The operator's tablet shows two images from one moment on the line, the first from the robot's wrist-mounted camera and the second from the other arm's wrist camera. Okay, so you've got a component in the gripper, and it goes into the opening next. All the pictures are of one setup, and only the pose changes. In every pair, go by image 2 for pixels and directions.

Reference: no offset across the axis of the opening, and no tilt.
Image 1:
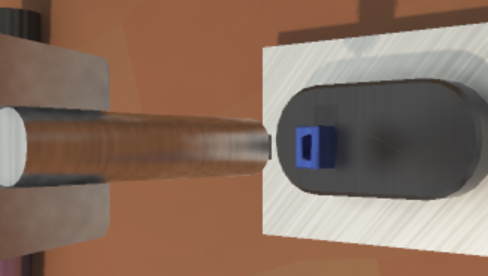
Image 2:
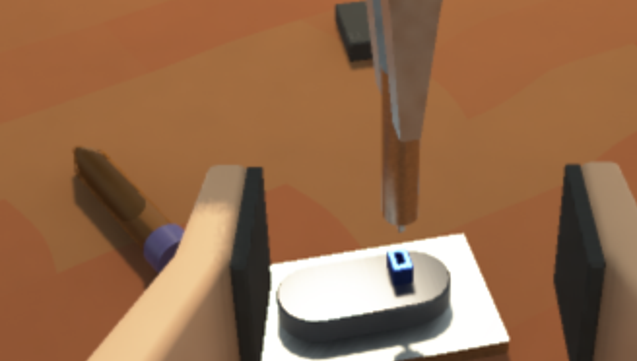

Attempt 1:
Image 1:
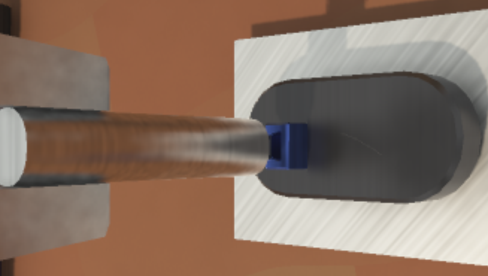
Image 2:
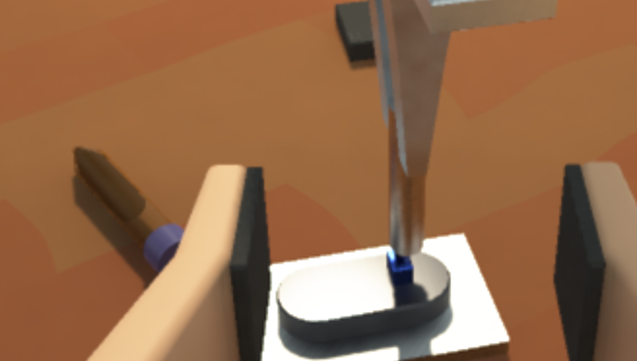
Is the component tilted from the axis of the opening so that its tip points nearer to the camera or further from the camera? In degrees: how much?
0.0°

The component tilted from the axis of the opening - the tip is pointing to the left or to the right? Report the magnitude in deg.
0.0°

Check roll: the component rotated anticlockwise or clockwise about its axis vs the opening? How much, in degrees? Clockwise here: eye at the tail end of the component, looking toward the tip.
0.0°

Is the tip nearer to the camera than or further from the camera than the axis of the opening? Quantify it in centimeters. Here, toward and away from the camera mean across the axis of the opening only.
0.1 cm further

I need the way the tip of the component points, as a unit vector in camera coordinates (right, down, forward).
[0.01, 0.74, 0.67]

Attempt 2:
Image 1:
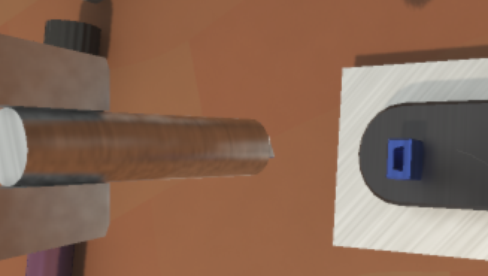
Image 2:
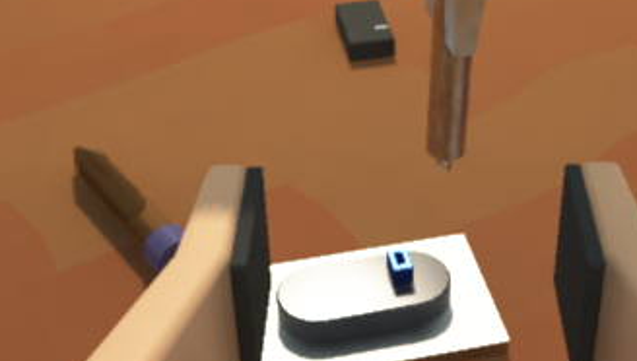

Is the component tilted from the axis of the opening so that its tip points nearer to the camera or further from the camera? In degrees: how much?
6.0° nearer

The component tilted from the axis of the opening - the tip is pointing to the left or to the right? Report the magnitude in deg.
1.3° left

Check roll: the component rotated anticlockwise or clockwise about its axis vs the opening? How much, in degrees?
20.4° anticlockwise

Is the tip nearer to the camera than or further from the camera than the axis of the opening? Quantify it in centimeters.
0.3 cm further

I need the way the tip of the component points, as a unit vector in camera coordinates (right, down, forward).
[-0.02, 0.81, 0.59]

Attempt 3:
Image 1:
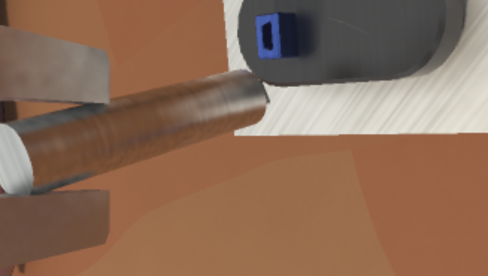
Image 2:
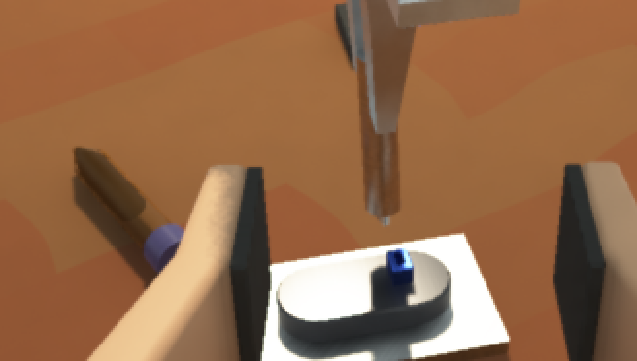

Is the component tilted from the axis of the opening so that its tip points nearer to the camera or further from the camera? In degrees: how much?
6.7° nearer

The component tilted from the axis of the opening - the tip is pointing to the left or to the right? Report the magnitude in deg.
1.9° right

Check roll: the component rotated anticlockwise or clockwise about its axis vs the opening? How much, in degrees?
17.3° anticlockwise

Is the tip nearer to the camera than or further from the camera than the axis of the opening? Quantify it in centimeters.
0.9 cm further

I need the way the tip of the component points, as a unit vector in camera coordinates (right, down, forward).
[0.04, 0.82, 0.58]

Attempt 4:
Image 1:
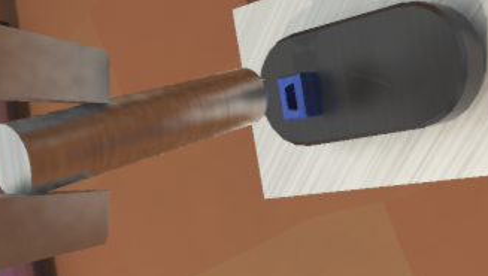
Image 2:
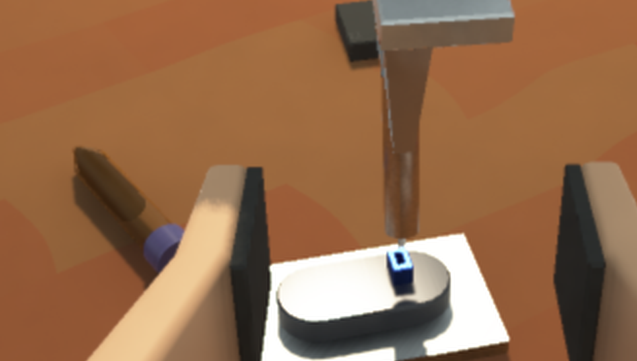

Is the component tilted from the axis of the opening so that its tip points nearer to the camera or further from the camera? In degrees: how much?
7.4° nearer

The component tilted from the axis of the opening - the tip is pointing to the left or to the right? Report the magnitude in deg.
0.9° right

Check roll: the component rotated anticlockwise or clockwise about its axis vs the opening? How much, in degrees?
18.5° clockwise

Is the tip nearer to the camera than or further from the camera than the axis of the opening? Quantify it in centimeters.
0.1 cm nearer

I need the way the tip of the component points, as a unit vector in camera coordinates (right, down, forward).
[0.02, 0.82, 0.57]

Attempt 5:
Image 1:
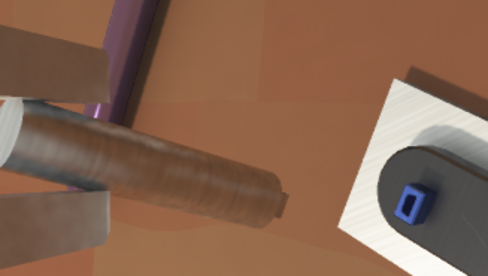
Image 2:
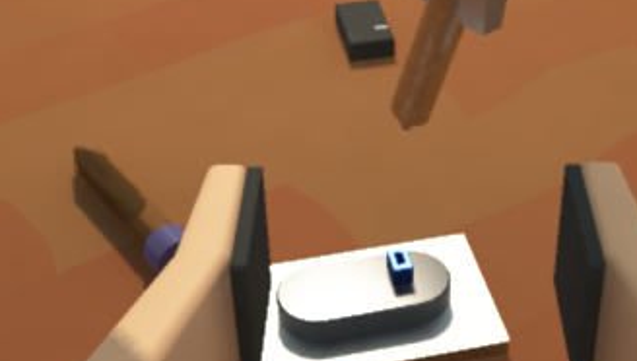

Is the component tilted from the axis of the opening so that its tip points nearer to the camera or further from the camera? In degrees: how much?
6.8° further

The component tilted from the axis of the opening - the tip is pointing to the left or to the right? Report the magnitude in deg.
14.7° left

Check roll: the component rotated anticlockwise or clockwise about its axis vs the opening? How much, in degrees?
10.3° anticlockwise

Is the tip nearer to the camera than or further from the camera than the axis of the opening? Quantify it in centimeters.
0.3 cm nearer

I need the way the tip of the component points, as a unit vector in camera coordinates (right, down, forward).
[-0.25, 0.64, 0.73]
